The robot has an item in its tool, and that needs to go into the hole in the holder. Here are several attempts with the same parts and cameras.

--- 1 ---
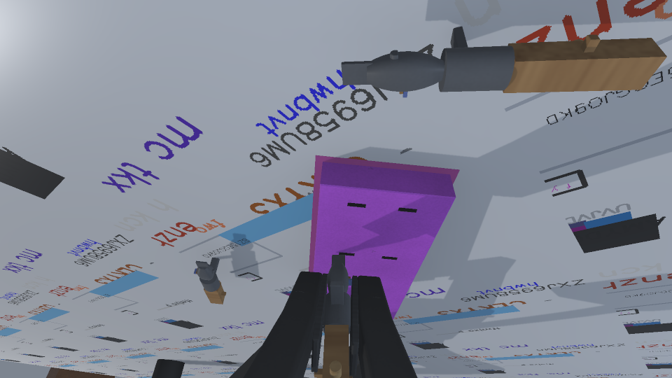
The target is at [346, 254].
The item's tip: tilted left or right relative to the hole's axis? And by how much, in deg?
Left, 1°
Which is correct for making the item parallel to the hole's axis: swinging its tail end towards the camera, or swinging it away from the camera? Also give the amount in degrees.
Away, 13°
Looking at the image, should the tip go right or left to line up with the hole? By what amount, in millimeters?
Right, 3.3 mm
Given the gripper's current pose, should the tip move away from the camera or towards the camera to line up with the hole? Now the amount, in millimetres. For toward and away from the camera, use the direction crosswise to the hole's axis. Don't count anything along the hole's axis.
Away, 0.1 mm
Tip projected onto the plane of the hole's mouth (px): [338, 253]
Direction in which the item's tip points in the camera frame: [0.02, -0.56, 0.83]
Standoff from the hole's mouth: 0.9 mm

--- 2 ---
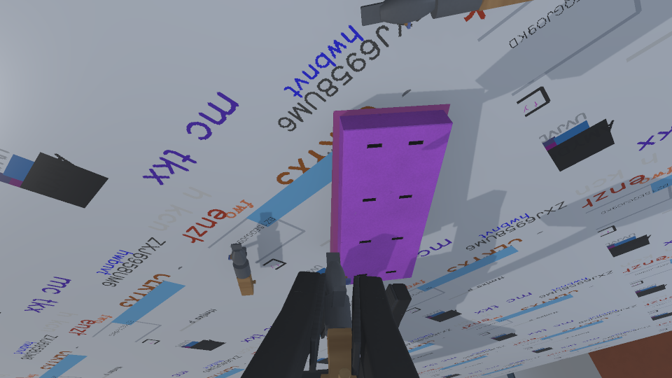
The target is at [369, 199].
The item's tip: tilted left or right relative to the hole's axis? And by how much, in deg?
Right, 3°
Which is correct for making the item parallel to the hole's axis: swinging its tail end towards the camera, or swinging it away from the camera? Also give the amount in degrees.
Away, 4°
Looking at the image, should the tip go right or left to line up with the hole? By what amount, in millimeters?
Right, 20.6 mm
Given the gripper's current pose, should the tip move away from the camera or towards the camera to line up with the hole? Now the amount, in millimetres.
Away, 3.8 mm
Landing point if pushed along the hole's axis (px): [325, 203]
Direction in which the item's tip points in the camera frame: [-0.07, -0.63, 0.78]
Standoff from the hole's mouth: 28.6 mm

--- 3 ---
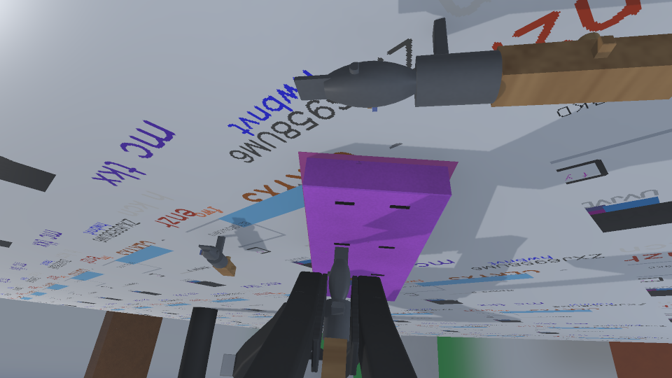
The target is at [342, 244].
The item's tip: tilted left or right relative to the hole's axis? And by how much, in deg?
0°
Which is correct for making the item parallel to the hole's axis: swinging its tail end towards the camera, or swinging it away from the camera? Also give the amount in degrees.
0°
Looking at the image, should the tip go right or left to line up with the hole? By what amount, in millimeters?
0.0 mm
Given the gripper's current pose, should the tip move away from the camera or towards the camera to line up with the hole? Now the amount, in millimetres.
0.0 mm
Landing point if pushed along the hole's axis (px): [342, 244]
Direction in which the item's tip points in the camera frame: [0.07, -0.83, 0.56]
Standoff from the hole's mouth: 1.4 mm

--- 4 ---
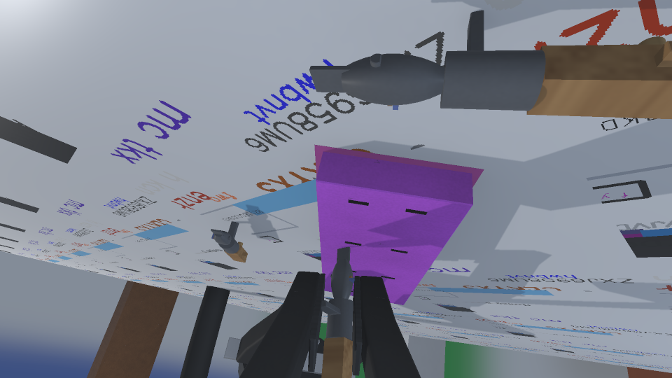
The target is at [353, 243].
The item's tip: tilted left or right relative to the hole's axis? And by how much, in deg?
Left, 6°
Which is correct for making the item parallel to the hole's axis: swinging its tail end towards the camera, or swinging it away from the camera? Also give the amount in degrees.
Away, 3°
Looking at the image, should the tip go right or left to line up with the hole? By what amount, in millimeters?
Right, 3.2 mm
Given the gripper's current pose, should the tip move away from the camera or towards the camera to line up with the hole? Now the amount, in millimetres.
Towards, 4.9 mm
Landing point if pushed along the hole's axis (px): [344, 247]
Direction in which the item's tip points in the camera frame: [0.06, -0.81, 0.58]
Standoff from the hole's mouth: 0.5 mm

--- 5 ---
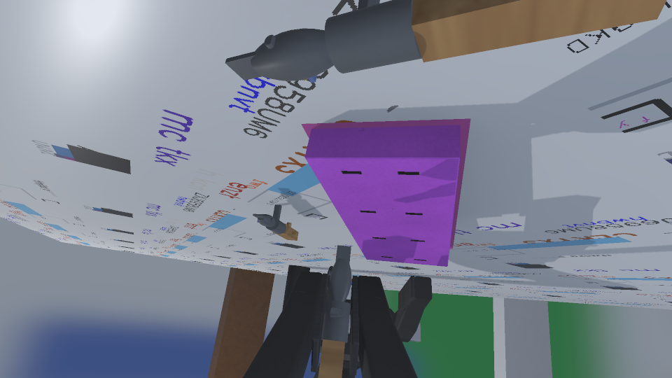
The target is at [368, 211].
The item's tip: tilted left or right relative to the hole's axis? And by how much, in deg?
Left, 2°
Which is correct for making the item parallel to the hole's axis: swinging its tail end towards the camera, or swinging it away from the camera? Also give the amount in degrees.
Away, 1°
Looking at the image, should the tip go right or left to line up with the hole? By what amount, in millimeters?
Right, 7.3 mm
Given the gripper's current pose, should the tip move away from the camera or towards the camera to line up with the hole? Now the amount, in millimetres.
Towards, 4.4 mm
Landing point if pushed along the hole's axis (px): [349, 213]
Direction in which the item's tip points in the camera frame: [0.12, -0.89, 0.45]
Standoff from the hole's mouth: 13.9 mm

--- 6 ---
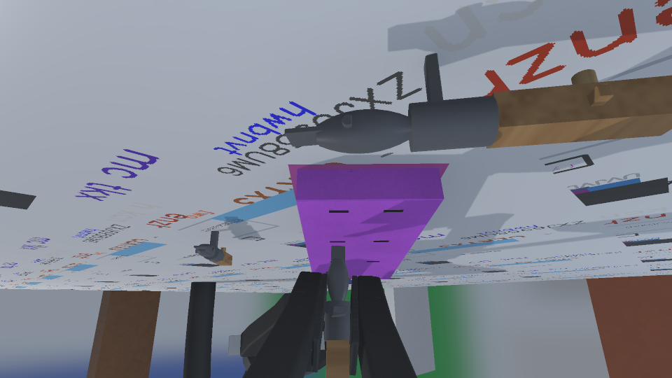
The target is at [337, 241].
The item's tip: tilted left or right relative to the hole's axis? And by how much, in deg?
Right, 1°
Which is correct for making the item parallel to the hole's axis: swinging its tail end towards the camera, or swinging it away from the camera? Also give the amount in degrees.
Away, 2°
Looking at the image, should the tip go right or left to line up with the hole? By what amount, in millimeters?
Left, 0.2 mm
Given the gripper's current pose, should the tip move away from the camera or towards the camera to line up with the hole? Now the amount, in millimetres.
Away, 3.6 mm
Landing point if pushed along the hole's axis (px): [338, 238]
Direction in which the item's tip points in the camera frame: [0.01, -0.88, 0.48]
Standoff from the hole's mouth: 2.9 mm
